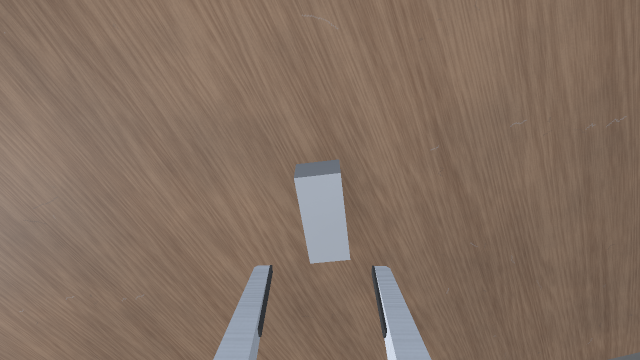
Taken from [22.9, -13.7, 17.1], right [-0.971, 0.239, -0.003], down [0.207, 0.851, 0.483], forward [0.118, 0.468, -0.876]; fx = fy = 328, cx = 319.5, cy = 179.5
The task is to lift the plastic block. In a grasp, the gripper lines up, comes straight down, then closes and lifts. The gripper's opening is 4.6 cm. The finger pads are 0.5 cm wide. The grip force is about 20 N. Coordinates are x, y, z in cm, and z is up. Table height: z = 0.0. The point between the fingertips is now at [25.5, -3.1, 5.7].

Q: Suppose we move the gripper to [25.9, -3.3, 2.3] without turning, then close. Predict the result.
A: The fingers miss it, and close on air.
